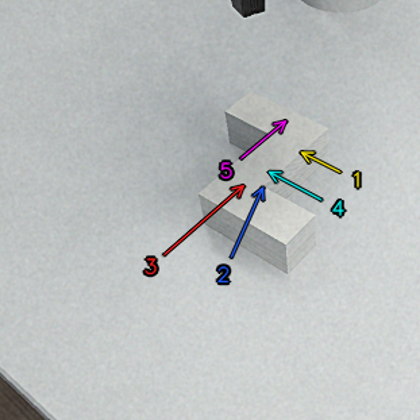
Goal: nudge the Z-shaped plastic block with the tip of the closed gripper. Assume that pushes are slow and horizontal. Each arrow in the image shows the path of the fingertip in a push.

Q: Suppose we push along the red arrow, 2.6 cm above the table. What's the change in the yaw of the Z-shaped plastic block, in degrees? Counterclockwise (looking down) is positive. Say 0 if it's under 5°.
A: 0
